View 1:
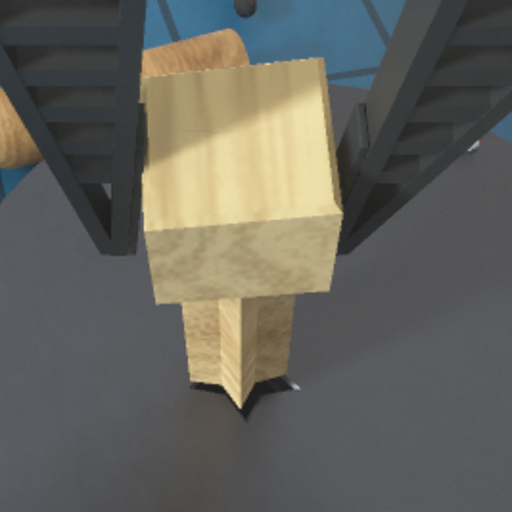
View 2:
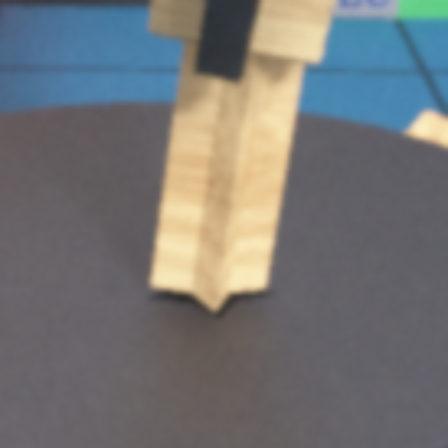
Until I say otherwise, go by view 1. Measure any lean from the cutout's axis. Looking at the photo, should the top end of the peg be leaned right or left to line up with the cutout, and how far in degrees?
Right, 6°
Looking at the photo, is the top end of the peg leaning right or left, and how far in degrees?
Left, 6°
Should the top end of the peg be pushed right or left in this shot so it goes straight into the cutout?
Right.
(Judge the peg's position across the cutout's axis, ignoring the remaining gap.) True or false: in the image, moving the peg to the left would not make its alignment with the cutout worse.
False
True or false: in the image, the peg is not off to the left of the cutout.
False
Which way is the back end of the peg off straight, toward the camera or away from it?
Toward the camera, by 9°.
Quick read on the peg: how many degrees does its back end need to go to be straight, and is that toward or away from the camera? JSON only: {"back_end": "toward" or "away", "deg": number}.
{"back_end": "away", "deg": 9}
